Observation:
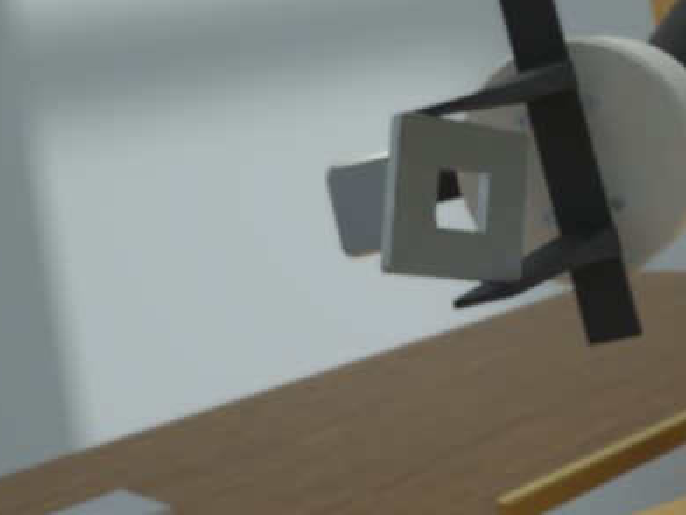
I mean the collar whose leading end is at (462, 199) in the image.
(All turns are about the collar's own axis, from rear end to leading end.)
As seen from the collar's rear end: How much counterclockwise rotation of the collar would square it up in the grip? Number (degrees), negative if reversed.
-19

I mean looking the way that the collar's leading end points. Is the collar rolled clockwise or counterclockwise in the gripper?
counterclockwise

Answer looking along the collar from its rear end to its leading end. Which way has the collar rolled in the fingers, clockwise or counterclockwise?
counterclockwise
